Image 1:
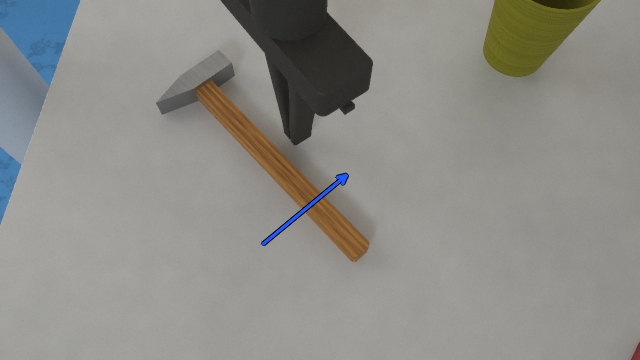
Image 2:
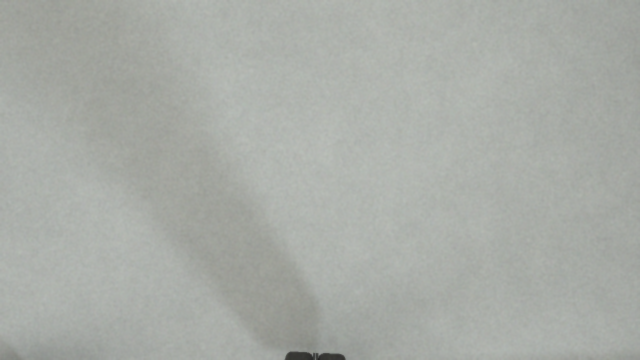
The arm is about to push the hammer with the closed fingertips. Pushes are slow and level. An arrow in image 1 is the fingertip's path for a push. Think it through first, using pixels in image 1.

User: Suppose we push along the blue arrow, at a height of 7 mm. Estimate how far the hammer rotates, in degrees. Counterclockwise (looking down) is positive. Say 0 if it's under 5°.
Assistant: Center of mass: (211, 93)
Path: (263, 243) to (346, 175)
Looking along the push, its line passes 147 mm right of the center of mass.
Pushing on the right turns it counterclockwise.
Answer: 21
